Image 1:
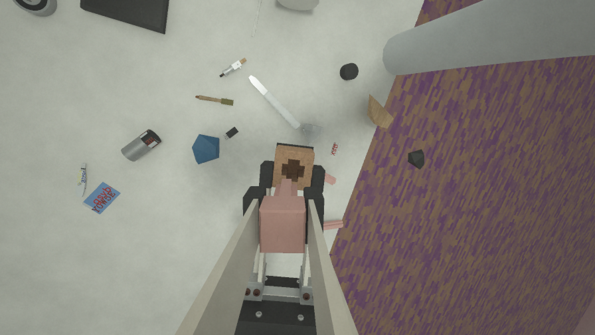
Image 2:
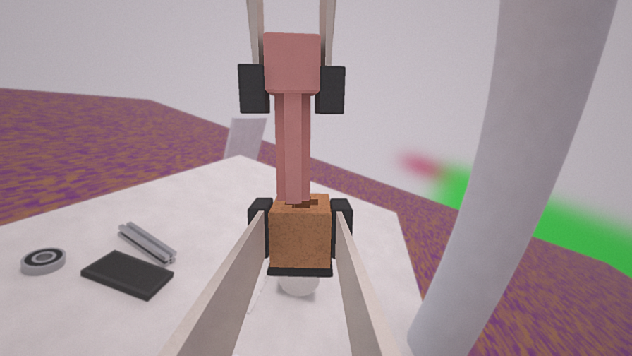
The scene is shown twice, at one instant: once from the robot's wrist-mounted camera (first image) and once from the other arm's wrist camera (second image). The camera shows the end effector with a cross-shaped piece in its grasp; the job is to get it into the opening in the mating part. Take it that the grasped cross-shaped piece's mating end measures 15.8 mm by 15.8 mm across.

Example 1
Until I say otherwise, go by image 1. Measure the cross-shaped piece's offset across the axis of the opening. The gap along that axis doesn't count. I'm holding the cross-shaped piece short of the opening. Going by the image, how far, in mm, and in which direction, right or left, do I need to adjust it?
5 mm, right
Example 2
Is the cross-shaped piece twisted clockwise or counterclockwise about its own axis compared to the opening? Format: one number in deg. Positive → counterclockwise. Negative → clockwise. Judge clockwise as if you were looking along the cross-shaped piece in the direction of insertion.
6
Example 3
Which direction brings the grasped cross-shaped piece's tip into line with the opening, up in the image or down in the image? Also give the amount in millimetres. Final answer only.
13 mm up
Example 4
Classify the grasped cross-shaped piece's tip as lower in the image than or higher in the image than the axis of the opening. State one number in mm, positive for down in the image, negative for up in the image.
13
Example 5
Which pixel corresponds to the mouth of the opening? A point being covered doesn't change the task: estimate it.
(292, 170)
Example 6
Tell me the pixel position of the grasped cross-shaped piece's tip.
(286, 188)
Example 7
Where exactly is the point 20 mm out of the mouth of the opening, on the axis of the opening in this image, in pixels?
(292, 176)
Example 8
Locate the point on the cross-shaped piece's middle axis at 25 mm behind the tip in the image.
(285, 199)
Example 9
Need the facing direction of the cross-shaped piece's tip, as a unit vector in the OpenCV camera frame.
[0.00, -0.17, 0.98]
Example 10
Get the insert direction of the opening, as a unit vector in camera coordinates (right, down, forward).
[0.00, -0.17, 0.98]
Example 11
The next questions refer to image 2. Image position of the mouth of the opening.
(301, 201)
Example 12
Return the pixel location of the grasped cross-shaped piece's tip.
(293, 198)
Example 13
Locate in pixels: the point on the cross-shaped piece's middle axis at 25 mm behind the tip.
(293, 147)
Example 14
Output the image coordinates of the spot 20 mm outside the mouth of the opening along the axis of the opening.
(301, 166)
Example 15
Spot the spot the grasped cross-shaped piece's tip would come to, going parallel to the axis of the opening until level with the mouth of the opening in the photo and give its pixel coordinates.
(293, 211)
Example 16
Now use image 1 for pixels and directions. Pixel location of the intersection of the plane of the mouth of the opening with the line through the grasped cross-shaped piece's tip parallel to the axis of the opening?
(287, 186)
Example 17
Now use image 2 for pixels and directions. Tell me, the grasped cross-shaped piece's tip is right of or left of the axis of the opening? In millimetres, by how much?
4 mm left
